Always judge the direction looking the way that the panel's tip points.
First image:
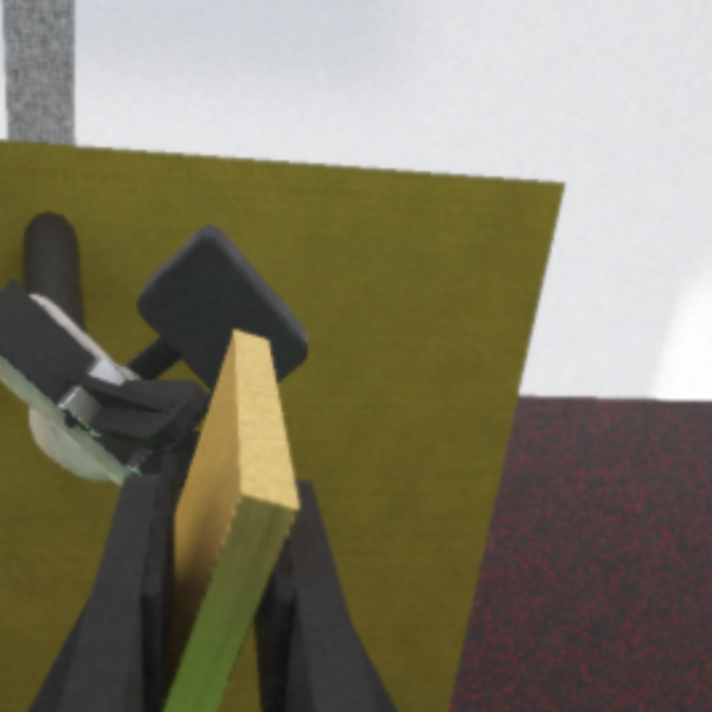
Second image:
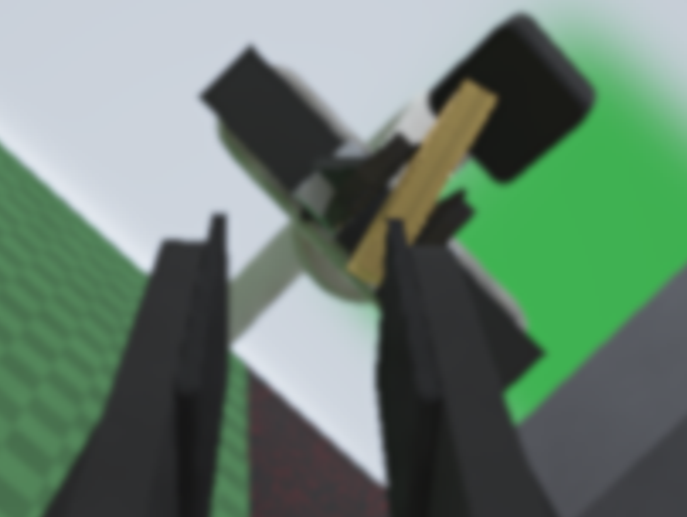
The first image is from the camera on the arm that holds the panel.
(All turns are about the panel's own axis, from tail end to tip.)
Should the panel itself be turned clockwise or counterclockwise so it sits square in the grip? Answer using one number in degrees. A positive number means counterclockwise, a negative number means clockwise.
15
